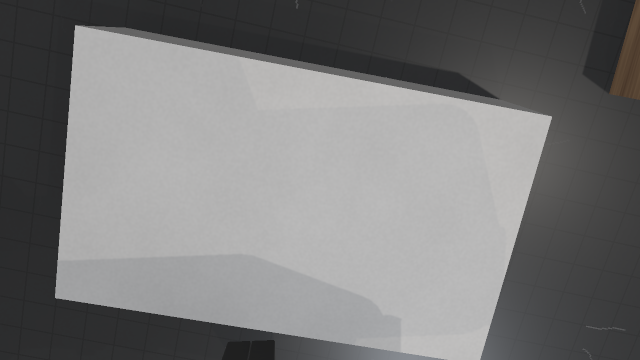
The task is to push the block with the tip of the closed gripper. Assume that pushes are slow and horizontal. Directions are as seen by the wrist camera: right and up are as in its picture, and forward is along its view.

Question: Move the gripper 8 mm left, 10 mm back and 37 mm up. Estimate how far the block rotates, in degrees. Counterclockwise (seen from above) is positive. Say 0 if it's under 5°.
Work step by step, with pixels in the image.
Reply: The push goes from (252, 357) to (216, 223).
In the image, it goes mostly up.
The center of mass is at (296, 190). Projected to the push's height, it's at (297, 180).
The push's line passes left of the center of mass.
Pushing up, left of the center of mass, turns it clockwise.
Answer: -17
